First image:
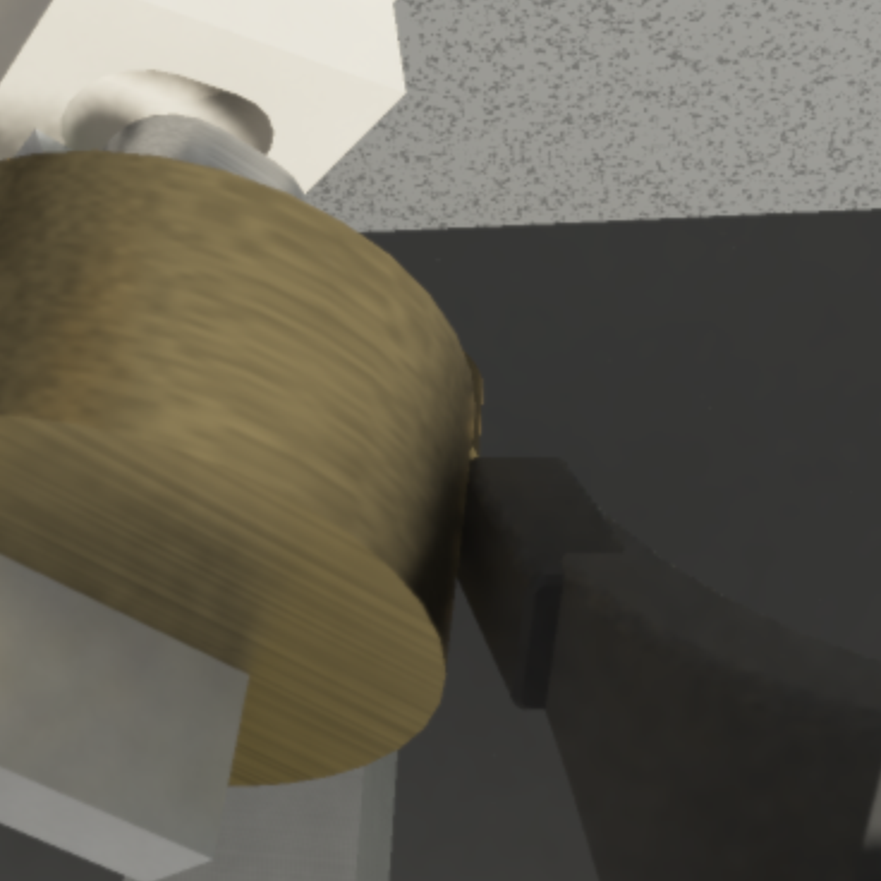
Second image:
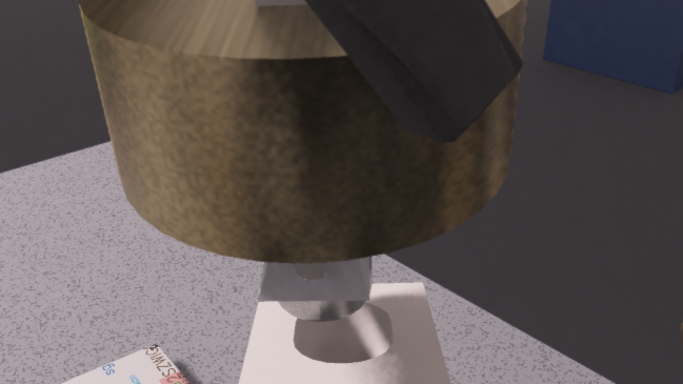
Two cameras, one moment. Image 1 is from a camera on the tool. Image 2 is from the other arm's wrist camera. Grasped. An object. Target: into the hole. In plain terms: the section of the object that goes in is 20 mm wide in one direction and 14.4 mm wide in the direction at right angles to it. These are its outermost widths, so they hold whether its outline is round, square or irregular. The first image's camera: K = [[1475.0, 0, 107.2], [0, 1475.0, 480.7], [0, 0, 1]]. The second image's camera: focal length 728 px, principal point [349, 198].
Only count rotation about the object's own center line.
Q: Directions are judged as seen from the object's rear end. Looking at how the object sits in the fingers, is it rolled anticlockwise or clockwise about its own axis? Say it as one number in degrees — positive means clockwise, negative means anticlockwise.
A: 29.5

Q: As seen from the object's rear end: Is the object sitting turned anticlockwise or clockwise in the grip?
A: Clockwise
